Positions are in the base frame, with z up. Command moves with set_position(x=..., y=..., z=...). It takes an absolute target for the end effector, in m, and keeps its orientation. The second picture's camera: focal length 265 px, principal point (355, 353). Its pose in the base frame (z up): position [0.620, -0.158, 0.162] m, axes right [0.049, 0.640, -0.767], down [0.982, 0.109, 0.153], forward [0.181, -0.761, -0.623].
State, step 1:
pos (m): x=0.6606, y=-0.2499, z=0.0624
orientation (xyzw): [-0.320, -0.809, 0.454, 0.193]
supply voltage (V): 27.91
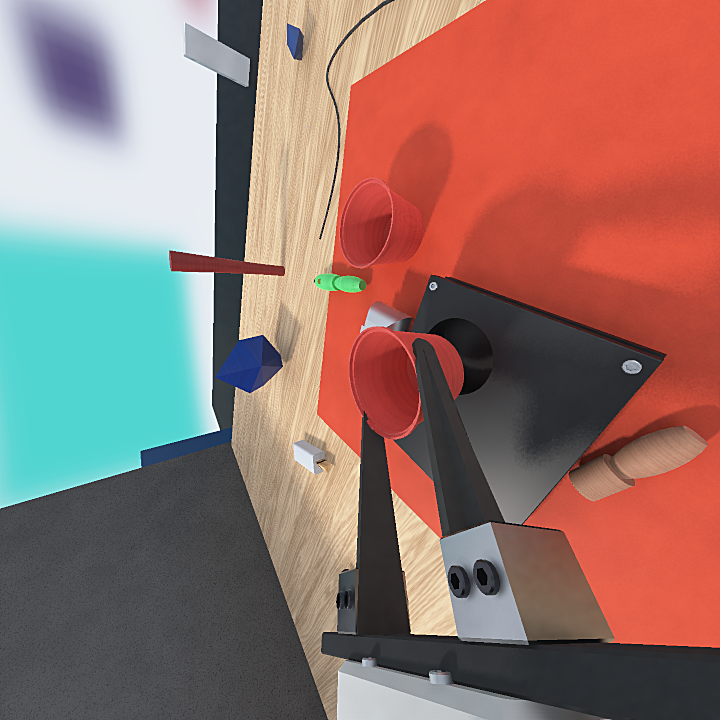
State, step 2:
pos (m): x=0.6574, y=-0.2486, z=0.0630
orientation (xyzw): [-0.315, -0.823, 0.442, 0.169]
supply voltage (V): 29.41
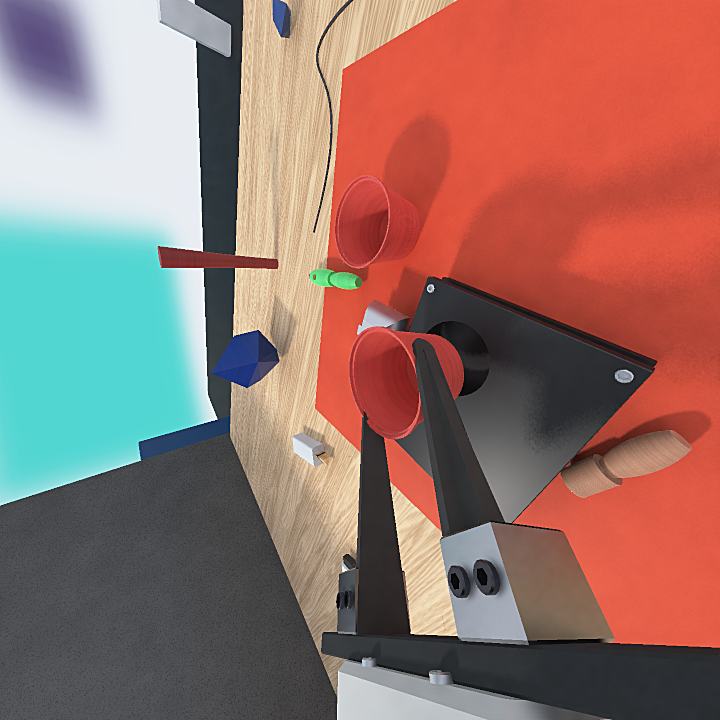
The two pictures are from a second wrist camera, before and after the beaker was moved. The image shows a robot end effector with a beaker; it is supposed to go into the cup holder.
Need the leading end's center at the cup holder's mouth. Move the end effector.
set_position(x=0.6528, y=-0.2445, z=0.0502)
